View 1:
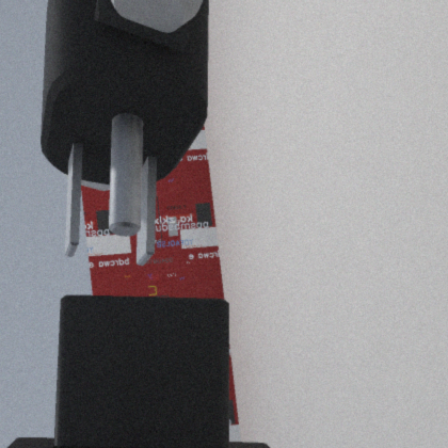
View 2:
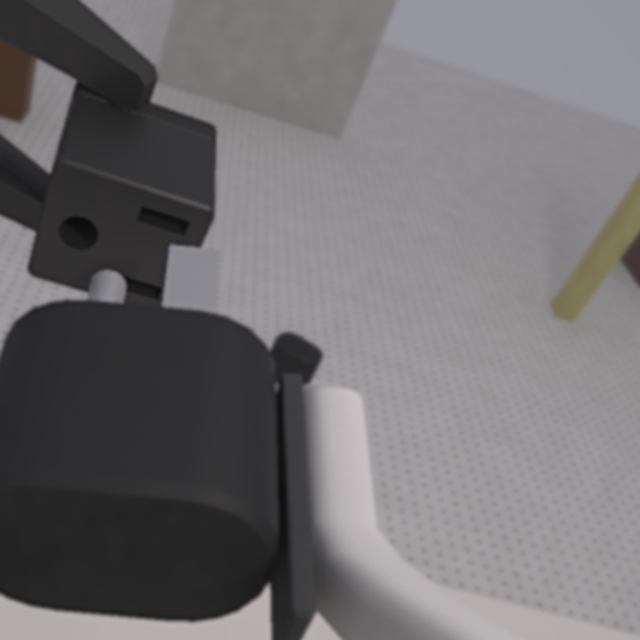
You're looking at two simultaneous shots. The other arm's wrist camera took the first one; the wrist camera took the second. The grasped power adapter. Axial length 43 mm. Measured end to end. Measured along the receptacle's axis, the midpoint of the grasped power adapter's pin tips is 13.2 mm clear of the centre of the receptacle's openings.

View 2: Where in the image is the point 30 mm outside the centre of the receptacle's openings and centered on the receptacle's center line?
(94,391)

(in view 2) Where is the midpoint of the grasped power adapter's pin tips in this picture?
(152,286)

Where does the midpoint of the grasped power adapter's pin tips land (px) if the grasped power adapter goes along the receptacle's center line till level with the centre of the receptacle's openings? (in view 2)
(158,228)

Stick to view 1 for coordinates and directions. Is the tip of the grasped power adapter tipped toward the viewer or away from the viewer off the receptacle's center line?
Away

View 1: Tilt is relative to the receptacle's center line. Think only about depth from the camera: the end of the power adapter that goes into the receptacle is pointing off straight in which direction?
Away from the camera

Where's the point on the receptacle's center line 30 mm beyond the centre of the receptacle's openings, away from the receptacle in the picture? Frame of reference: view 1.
(149,129)

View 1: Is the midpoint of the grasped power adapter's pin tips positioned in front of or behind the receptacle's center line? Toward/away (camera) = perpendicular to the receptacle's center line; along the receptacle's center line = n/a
Behind

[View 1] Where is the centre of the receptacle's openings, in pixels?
(144,319)

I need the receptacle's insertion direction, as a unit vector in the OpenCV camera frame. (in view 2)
[0.05, -0.76, 0.65]

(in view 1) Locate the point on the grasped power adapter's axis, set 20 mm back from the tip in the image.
(119,127)

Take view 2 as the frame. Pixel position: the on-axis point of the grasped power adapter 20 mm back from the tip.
(137,393)

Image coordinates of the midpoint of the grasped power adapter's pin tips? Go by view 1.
(115,245)

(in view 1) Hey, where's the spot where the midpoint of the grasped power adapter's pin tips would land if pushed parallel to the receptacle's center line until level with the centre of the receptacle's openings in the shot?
(113,326)

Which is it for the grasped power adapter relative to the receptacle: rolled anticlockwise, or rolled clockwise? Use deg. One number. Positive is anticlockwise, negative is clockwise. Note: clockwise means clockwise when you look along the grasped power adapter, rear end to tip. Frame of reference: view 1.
16

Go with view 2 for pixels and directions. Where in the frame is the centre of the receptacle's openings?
(117,245)

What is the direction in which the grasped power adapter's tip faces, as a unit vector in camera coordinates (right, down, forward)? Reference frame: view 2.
[0.07, -0.75, 0.65]

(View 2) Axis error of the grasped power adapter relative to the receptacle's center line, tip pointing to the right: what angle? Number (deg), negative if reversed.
1

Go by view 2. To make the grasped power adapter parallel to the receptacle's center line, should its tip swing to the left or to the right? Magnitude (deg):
Left, 1°

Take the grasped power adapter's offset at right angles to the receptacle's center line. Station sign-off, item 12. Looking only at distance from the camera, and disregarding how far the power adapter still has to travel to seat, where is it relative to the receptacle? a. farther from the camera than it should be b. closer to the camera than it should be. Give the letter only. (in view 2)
b

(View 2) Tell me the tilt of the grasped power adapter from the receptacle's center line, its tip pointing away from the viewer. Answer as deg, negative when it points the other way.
0
